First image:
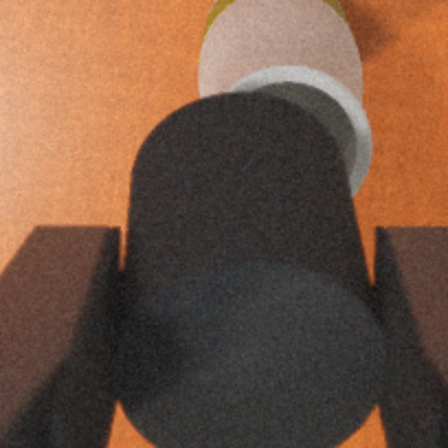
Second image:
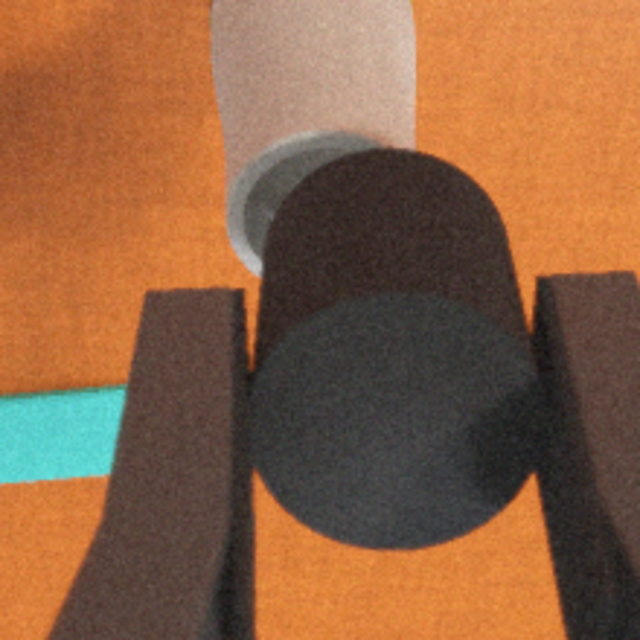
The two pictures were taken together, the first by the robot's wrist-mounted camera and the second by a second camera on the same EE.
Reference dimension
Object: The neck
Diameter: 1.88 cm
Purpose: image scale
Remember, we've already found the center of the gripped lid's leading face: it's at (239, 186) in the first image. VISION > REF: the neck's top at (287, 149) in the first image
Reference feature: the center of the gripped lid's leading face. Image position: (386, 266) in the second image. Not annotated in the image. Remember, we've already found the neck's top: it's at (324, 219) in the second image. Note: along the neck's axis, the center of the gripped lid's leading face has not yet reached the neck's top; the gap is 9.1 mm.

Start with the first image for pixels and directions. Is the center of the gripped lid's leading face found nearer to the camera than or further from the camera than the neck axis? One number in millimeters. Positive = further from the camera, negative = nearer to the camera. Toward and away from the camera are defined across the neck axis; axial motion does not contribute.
0.9
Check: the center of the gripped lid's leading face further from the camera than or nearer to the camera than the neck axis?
Further
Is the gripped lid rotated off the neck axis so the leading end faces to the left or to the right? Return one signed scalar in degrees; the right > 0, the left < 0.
-2
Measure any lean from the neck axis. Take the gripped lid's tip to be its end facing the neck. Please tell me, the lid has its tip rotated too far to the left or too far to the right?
Too far to the left.
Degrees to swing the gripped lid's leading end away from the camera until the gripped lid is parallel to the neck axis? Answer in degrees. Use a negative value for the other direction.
12
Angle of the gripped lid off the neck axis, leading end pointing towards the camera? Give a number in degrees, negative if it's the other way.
12
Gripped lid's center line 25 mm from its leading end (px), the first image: (249, 344)
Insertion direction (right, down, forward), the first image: [-0.02, -0.30, 0.95]
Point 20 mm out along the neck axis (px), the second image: (333, 355)
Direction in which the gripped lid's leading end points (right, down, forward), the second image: [0.02, -0.56, 0.83]
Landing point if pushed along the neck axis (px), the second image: (379, 207)
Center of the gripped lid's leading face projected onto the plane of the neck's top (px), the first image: (240, 158)
